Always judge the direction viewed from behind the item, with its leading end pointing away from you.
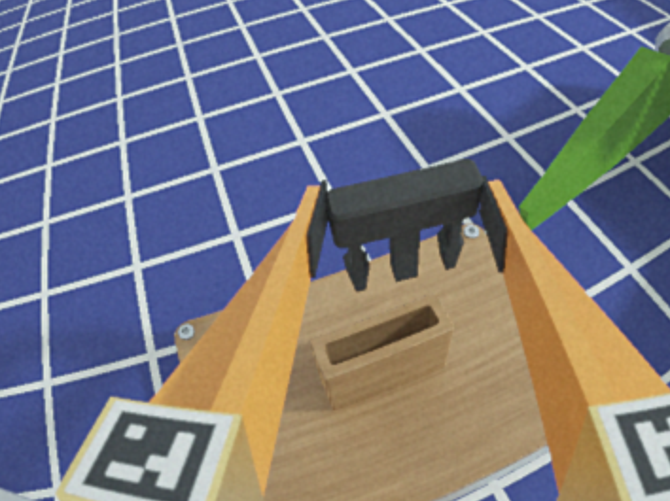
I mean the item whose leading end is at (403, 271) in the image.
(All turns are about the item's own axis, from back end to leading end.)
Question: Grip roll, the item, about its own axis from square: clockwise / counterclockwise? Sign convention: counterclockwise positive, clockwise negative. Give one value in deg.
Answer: 14

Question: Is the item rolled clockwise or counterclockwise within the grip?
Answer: counterclockwise
